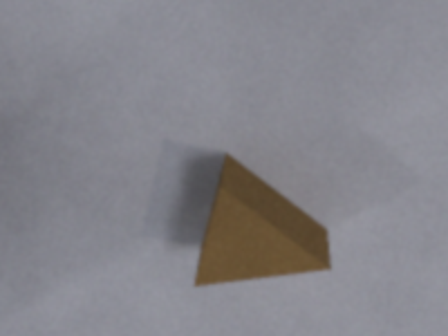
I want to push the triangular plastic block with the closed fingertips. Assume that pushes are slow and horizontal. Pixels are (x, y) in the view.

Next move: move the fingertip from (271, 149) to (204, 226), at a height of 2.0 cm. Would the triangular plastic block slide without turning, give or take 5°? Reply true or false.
false
